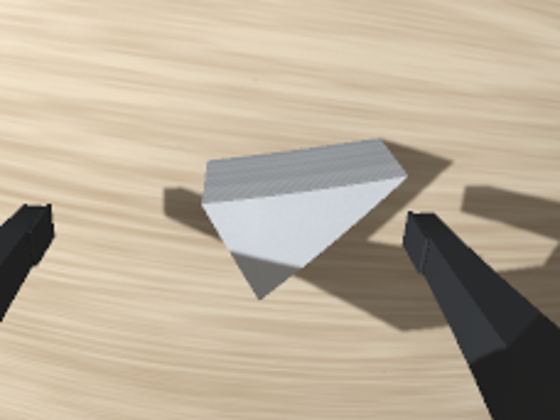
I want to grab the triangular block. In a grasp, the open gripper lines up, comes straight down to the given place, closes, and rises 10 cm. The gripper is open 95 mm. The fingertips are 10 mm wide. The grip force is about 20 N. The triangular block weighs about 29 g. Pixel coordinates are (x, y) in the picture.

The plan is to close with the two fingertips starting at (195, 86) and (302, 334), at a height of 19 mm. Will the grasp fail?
No
